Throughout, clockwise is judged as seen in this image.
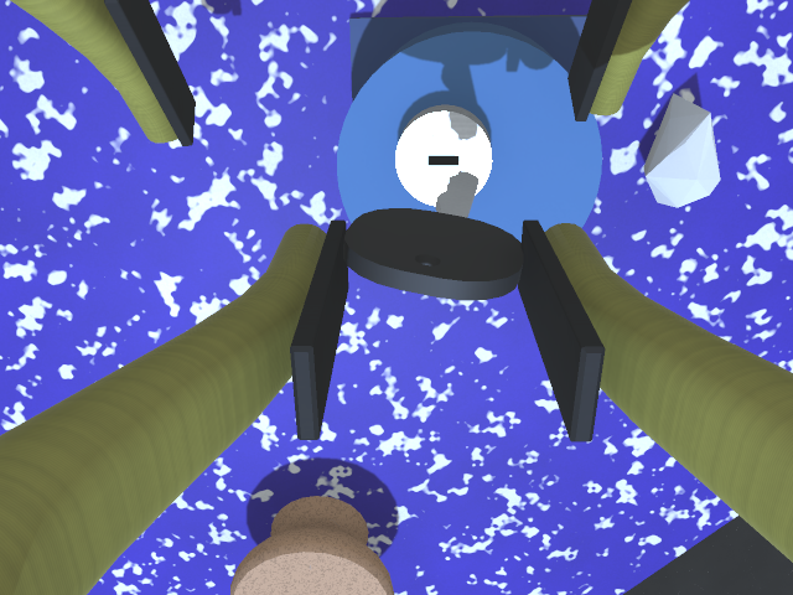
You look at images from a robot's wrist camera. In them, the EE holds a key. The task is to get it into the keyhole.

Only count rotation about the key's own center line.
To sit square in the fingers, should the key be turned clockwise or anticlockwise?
Anticlockwise
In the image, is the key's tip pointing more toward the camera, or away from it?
Away
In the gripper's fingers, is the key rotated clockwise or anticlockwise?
Clockwise
